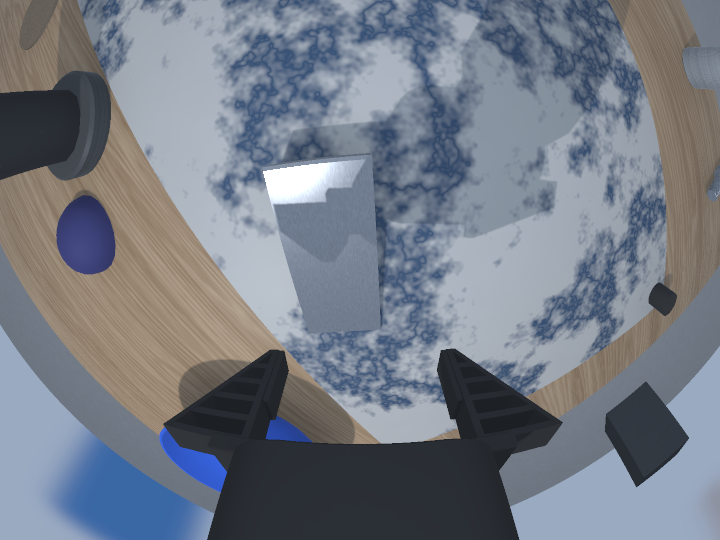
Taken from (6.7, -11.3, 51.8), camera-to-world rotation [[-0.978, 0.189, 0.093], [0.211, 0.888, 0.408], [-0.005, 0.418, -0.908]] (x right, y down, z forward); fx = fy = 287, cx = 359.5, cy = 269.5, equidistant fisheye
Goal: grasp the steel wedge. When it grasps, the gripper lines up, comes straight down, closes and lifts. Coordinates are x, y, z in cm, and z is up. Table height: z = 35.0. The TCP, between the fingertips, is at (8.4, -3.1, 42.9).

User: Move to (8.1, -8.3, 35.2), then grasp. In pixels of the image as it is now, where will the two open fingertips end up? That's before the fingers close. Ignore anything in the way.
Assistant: (293, 203) and (403, 201)

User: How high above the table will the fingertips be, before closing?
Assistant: 0.2 cm

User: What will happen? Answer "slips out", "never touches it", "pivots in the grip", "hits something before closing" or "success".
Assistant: hits something before closing
